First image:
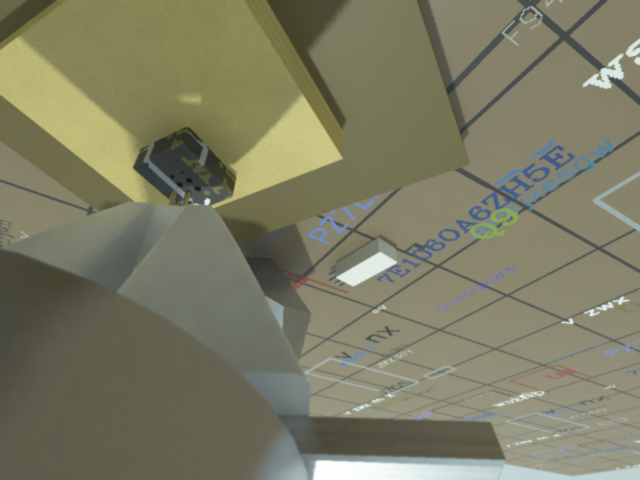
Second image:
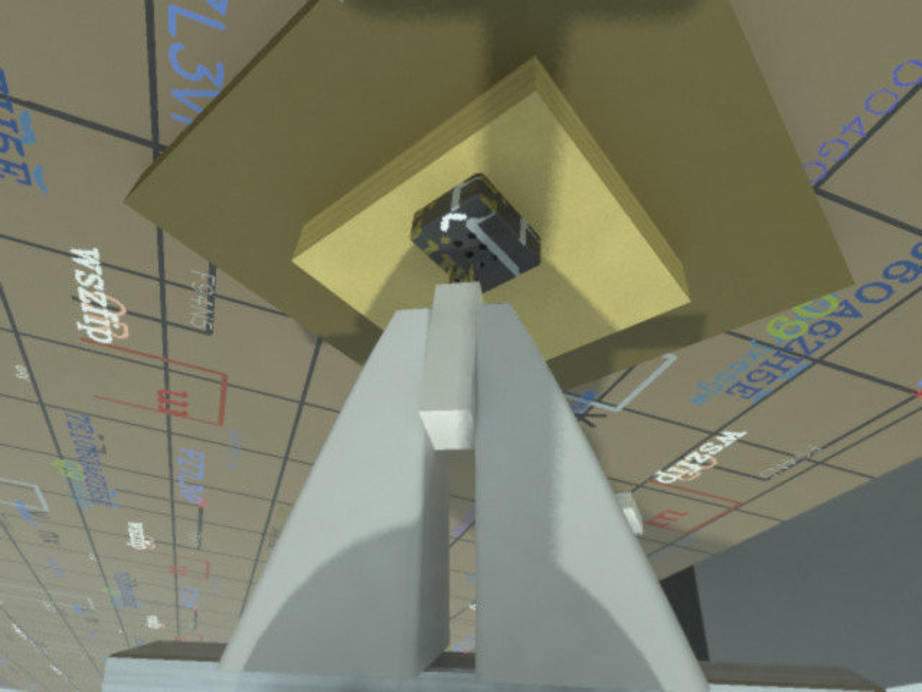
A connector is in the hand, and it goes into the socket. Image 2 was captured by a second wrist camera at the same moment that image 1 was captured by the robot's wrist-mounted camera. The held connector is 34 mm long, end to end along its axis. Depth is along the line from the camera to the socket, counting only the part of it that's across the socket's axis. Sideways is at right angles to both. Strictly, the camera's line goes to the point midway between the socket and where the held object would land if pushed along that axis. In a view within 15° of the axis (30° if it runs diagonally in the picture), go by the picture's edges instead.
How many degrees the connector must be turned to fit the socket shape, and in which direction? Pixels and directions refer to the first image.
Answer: 30° counterclockwise

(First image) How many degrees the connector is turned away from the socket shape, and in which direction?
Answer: 30° clockwise

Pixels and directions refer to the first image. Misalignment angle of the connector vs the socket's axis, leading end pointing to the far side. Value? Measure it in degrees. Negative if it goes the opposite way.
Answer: 0
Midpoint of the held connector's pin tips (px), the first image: (184, 202)
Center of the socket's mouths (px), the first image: (184, 183)
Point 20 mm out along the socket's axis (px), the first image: (166, 240)
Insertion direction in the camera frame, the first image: [0.02, -0.79, 0.62]
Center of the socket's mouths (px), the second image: (476, 251)
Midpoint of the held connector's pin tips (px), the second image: (465, 280)
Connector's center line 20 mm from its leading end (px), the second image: (457, 361)
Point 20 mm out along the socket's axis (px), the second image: (469, 326)
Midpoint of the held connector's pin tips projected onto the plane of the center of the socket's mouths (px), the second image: (467, 253)
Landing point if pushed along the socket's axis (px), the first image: (190, 182)

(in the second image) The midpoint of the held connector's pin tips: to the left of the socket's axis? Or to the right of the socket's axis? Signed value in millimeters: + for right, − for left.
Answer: -1.7

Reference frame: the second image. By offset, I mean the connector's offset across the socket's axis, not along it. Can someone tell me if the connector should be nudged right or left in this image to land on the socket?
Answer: It should be nudged right.
